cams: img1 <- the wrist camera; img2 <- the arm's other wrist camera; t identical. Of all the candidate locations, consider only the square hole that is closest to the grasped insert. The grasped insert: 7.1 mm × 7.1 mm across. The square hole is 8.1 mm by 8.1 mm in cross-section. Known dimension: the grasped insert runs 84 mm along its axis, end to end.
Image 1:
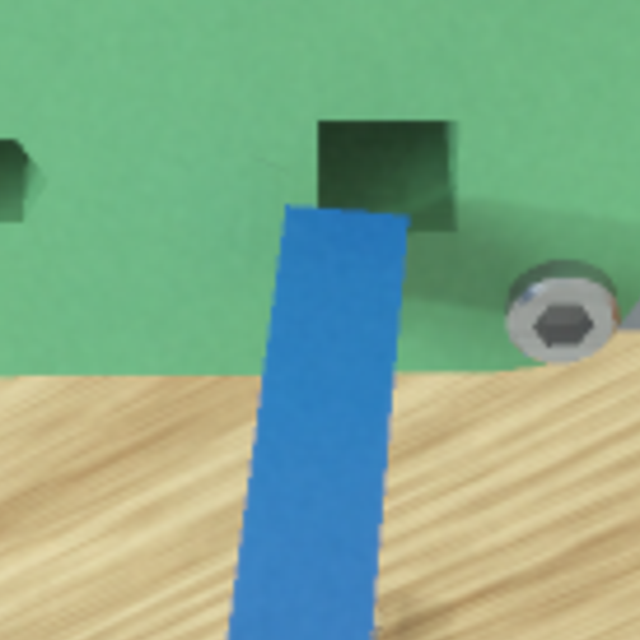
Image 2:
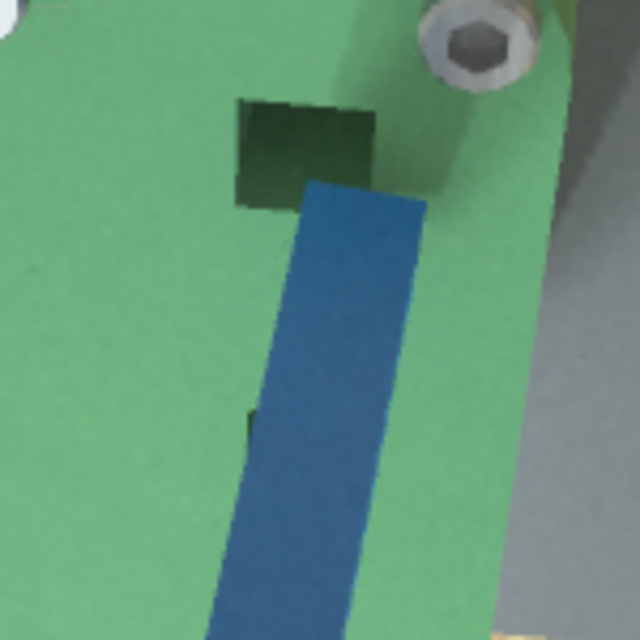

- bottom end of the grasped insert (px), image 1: (343, 261)
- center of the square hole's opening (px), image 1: (387, 177)
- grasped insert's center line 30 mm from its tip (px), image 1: (305, 600)
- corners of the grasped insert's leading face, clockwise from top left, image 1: (285, 204), (408, 215), (398, 315), (279, 305)
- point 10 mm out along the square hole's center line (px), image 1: (393, 288)
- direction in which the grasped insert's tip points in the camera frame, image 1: [0.08, -0.73, 0.68]
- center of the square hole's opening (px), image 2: (303, 160)
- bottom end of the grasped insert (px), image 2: (361, 232)
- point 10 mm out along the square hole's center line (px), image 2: (286, 278)
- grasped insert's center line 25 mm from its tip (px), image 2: (291, 572)
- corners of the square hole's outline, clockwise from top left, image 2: (236, 98), (375, 111), (368, 219), (235, 206)
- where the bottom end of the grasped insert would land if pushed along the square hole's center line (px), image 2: (366, 200)
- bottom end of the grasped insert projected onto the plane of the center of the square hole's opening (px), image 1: (341, 230)

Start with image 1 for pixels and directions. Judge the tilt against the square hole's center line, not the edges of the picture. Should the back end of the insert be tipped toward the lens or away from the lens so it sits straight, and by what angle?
Away from the lens, 4°

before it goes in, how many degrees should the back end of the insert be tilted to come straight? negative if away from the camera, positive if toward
-4°

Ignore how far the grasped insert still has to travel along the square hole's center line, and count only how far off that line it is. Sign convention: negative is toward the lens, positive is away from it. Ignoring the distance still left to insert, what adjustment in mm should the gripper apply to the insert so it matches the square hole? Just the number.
-3.7

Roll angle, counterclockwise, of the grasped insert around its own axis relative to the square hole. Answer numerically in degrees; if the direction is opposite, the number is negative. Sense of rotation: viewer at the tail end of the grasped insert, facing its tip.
-3

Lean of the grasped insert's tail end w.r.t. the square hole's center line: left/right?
left
